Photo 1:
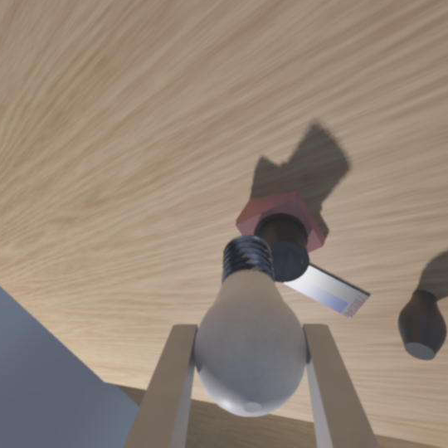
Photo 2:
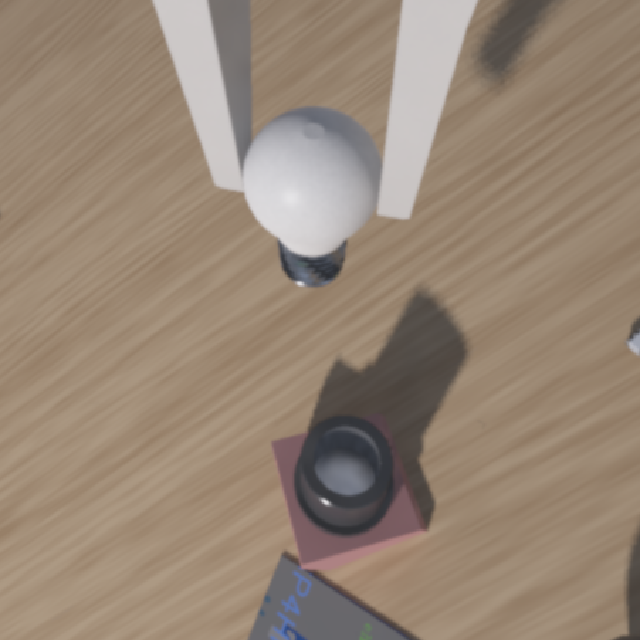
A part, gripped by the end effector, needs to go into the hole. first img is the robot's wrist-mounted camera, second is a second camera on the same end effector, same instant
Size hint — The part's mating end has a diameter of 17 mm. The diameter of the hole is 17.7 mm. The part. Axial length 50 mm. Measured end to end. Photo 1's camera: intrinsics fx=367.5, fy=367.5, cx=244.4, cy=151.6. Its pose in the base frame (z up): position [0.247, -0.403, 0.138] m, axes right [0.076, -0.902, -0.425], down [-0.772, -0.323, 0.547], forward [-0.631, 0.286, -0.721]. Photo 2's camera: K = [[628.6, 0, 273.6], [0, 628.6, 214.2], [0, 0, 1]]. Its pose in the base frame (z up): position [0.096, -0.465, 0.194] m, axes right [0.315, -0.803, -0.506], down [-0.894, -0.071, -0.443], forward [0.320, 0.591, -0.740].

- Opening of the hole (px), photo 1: (284, 262)
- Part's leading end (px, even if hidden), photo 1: (247, 252)
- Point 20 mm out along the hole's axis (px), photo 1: (288, 293)
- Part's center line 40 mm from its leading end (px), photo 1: (250, 364)
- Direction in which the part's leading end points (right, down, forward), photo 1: [-0.02, -0.46, 0.89]
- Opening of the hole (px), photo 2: (346, 459)
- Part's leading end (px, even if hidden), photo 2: (312, 259)
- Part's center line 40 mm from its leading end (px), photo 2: (313, 163)
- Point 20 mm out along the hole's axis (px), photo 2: (351, 432)
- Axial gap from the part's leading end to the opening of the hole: 37.8 mm
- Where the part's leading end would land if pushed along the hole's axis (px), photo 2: (310, 331)
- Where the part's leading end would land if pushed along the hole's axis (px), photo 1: (246, 198)
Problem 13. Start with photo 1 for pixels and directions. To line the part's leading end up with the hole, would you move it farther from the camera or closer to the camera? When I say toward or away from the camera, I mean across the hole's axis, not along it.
Farther
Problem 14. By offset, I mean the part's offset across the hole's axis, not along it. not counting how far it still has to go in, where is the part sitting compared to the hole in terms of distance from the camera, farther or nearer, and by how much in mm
nearer, 36.2 mm
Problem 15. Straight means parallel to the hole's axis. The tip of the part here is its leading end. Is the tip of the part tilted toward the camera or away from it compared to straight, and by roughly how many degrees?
Toward the camera, 6°
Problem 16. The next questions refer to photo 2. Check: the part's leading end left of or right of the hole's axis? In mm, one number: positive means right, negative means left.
-12.7
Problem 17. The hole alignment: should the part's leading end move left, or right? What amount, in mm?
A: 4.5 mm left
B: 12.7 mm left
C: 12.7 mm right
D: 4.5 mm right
C
